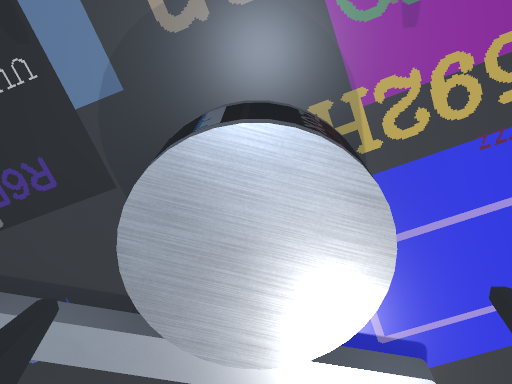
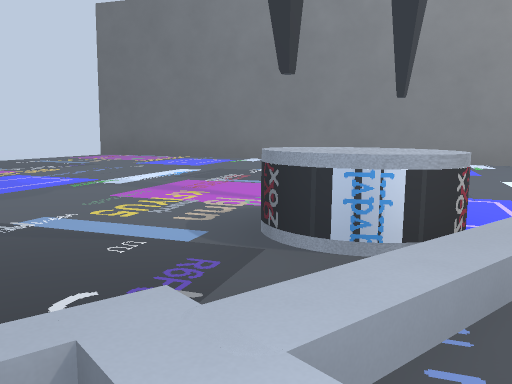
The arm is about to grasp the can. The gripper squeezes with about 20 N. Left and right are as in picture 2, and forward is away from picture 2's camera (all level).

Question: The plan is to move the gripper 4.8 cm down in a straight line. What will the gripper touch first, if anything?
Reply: Nothing
